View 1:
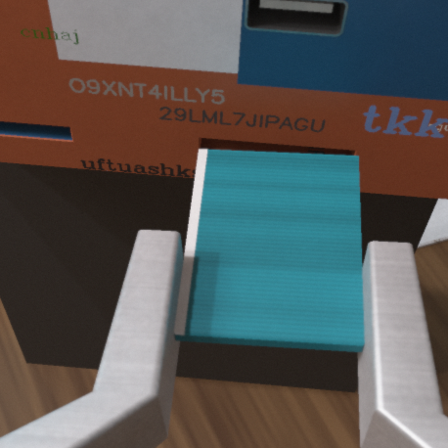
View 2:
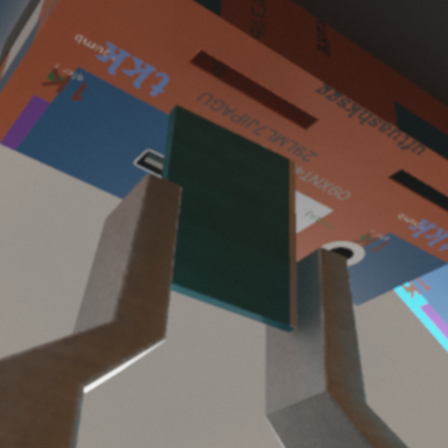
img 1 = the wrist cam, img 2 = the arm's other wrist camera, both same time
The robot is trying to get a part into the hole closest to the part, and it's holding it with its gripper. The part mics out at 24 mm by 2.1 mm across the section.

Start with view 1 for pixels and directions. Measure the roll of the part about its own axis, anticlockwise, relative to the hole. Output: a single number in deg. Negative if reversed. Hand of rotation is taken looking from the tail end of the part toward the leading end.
3.4
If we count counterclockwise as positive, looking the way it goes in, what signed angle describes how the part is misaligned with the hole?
3.4°
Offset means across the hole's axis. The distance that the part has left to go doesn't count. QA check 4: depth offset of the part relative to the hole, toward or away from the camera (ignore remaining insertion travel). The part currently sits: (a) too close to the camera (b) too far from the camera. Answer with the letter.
a
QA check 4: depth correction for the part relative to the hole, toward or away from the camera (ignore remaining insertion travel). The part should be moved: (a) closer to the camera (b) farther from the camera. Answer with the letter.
b
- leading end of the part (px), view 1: [277, 156]
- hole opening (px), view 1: [276, 151]
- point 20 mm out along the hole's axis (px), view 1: [271, 252]
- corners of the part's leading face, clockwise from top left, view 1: [198, 148], [358, 154], [357, 164], [199, 157]
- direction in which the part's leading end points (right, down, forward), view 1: [0.08, -0.81, 0.58]
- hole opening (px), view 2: [256, 91]
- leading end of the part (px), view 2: [234, 136]
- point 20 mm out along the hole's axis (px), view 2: [253, 186]
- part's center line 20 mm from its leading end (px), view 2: [229, 235]
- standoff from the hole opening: 6 mm
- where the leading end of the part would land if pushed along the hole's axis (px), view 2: [236, 110]
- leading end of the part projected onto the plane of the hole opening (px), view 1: [279, 127]
